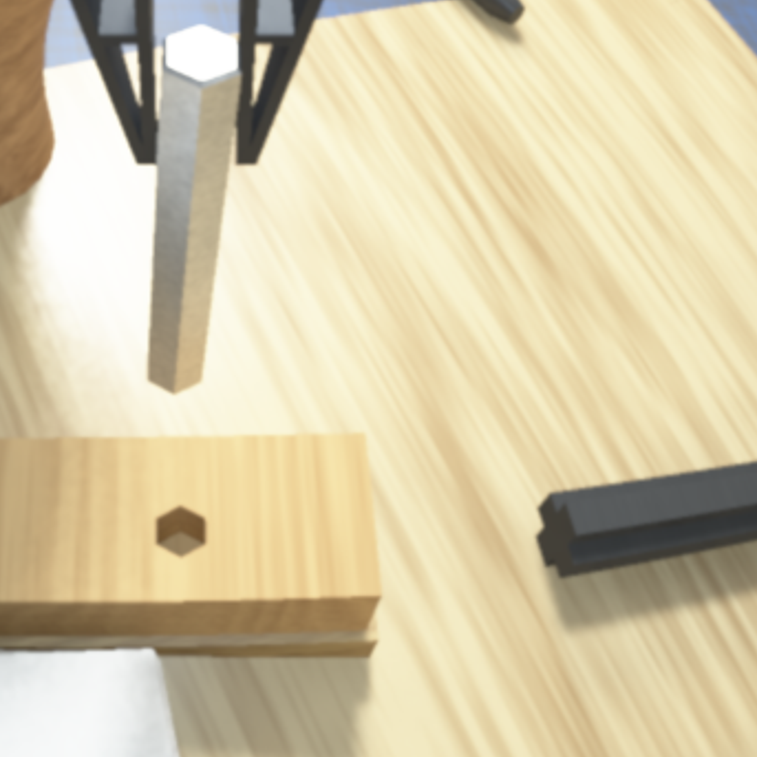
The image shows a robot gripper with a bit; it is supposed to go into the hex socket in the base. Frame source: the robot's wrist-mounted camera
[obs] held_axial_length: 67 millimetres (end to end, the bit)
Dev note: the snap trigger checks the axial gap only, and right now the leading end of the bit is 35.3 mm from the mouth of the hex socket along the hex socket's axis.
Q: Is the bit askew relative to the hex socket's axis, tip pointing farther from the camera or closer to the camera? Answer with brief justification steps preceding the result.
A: Tip at [174, 369]
50 mm back along its center line: [192, 157]
If it were straight, that would be at [173, 146]
The difference has a component of 9.9 px closer to the camera
At about 6.12 px/mm, that's 9.9 / 6.12 = 1.6 mm
Its tail end leans asin(1.6 / 50) = 2° that way, so its tip points farther from the camera
Final answer: Farther
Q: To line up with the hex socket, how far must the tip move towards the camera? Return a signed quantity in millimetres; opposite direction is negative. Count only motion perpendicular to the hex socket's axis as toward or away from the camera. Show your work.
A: Tip at [174, 369], hex socket at [180, 531]
Gap along the axis ≈ 35.3 mm
Pushed straight in, it lands at [174, 473]
Its miss has a component of 57.4 px farther from the camera
Scale that way ≈ 5.04 px/mm
Offset = 57.4 / 5.04 = 11.4 mm
Final answer: 11.4
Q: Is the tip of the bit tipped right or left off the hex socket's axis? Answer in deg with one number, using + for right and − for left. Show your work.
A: Tip at [174, 369]
50 mm back along its center line: [192, 157]
If it were straight, that would be at [173, 146]
The difference has a component of 19.2 px right
At about 8.4 px/mm, that's 19.2 / 8.4 = 2.3 mm
Its tail end leans asin(2.3 / 50) = 3° that way, so its tip points left
Final answer: -3
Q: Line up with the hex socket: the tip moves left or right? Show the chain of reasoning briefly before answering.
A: Tip at [174, 369], hex socket at [180, 531]
Gap along the axis ≈ 35.3 mm
Pushed straight in, it lands at [174, 473]
Its miss has a component of 5.9 px left
Scale that way ≈ 5.61 px/mm
Offset = 5.9 / 5.61 = 1.1 mm
Final answer: Right
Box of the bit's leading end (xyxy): [150, 347, 197, 392]
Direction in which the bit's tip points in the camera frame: [-0.06, 0.52, 0.85]
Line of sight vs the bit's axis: 30 degrees
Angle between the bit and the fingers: 4 degrees
